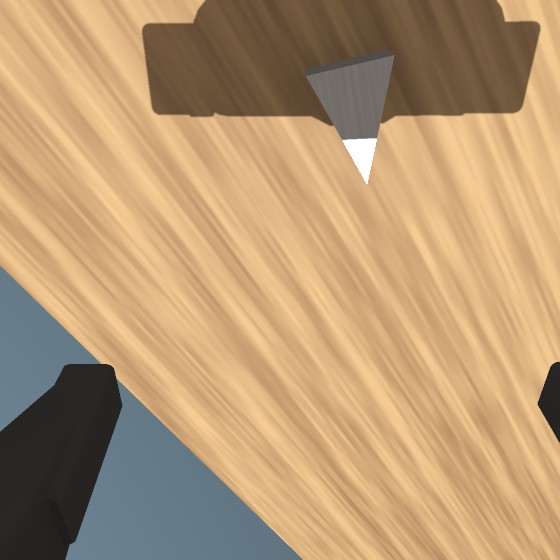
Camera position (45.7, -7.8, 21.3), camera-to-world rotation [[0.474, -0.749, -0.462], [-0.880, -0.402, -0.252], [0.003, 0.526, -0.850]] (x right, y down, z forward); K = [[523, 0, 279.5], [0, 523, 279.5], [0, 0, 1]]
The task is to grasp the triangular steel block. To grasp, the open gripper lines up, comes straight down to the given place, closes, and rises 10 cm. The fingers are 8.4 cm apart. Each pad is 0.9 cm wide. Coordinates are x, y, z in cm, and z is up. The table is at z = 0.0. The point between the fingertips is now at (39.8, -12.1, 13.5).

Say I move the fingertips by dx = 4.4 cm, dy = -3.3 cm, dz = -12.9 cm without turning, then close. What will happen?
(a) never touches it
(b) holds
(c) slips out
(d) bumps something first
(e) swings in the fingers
d

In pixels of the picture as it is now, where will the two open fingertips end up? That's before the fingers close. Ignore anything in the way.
(326, 107) and (544, 106)

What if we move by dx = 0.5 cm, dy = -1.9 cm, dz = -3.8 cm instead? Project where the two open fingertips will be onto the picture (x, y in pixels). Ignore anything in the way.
(231, 301) and (549, 299)

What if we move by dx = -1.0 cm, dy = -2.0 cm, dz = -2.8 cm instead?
(206, 361) and (526, 360)
